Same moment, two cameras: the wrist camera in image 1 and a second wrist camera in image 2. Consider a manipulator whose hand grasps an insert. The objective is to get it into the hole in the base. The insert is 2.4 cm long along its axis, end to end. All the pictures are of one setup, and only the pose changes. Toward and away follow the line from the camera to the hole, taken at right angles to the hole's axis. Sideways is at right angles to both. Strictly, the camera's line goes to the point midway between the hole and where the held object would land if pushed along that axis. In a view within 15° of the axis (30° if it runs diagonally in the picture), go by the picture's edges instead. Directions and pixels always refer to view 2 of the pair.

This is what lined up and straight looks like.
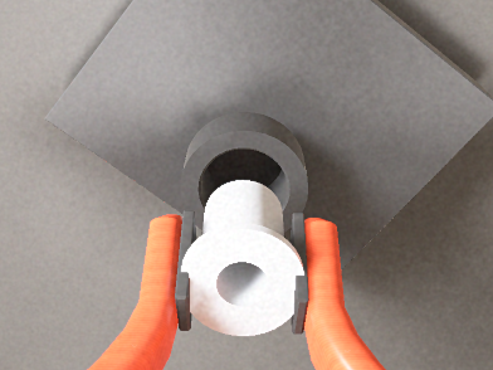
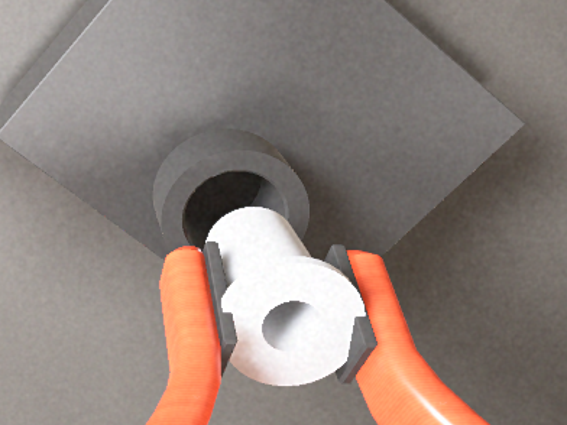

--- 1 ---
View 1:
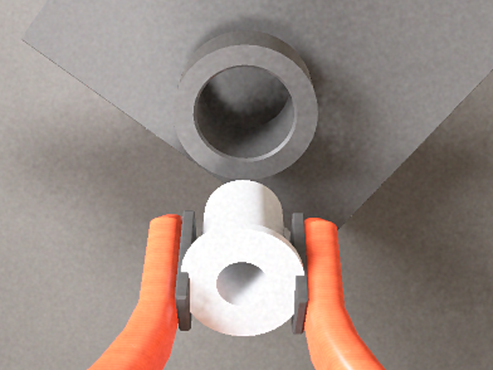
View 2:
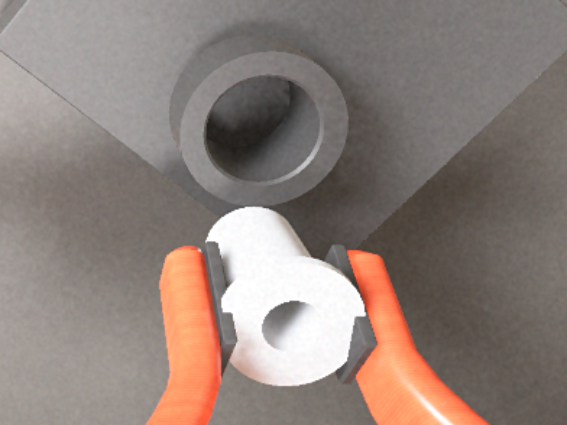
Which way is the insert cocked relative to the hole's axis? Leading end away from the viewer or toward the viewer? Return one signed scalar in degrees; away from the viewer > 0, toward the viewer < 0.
0.0

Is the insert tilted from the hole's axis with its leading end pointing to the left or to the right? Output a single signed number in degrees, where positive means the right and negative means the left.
0.0

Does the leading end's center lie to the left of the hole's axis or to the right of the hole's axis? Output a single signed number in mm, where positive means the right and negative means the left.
-12.9

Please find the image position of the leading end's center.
(250, 247)

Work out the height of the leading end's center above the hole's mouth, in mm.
0.4 mm

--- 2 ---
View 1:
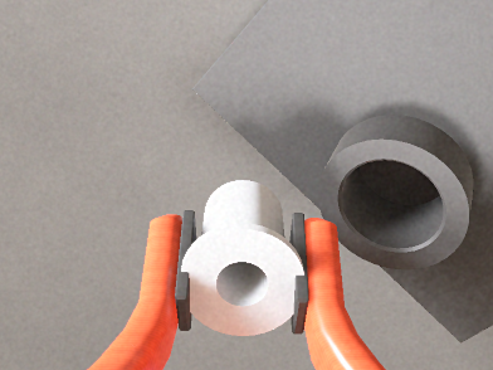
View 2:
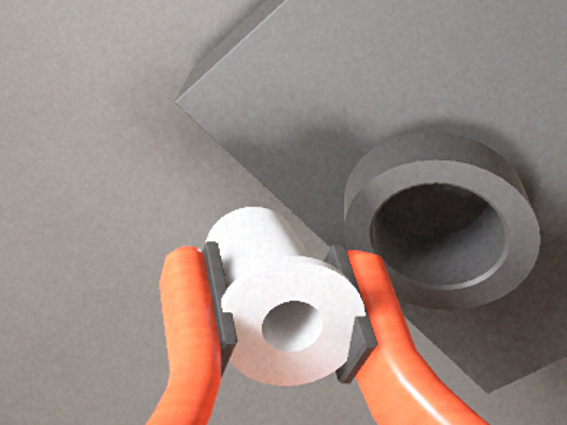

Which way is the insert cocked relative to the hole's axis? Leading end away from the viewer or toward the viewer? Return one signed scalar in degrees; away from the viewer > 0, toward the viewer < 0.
1.8

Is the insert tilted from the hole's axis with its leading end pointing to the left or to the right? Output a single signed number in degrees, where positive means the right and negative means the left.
-21.4

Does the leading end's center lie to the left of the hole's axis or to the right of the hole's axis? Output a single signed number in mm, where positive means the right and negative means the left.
-30.5

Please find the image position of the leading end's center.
(250, 247)

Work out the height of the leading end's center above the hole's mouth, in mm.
3.2 mm

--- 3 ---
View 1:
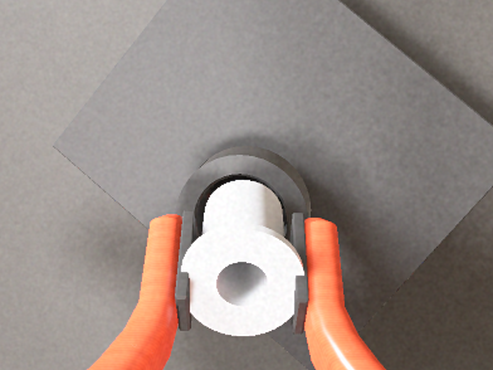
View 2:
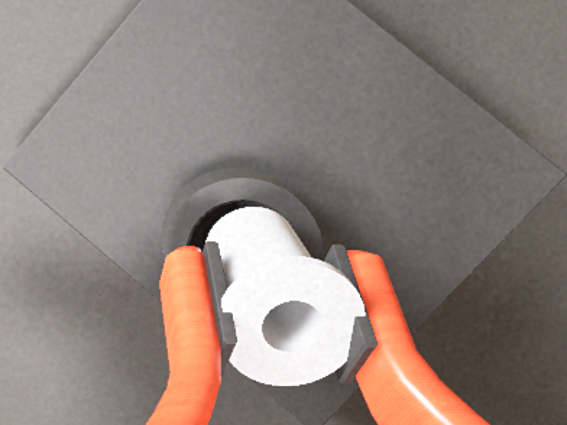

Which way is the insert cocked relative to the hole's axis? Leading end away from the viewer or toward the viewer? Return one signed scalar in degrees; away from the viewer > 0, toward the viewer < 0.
-16.4

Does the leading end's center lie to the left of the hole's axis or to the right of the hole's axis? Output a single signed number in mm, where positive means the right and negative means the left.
1.9

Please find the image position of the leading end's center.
(250, 247)

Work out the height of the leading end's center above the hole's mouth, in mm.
2.5 mm

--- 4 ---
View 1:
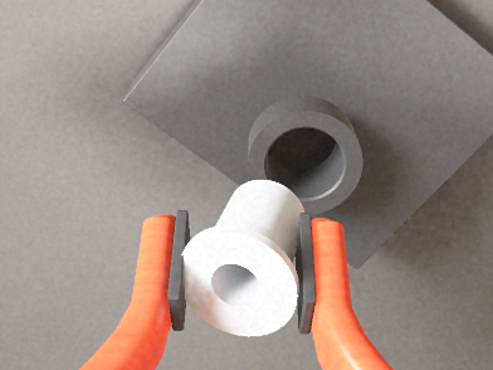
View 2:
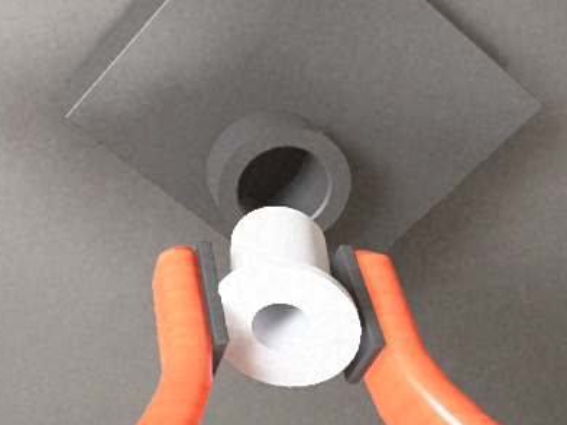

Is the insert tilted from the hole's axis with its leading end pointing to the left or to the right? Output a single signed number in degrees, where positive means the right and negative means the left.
13.9

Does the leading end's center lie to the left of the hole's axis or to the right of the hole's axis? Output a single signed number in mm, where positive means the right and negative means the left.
-7.2

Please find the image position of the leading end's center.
(277, 246)

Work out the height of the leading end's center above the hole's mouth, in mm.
29.1 mm
